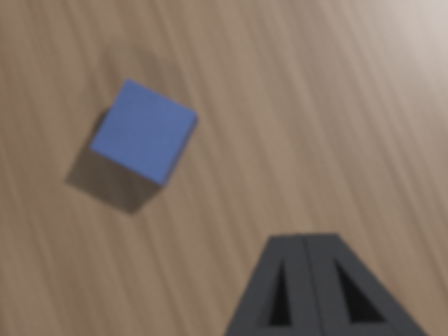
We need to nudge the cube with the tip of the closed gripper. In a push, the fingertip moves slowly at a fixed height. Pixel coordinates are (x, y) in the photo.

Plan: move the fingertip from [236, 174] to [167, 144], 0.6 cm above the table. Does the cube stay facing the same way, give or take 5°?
Yes

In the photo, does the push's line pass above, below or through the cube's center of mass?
Through it

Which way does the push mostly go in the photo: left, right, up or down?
left
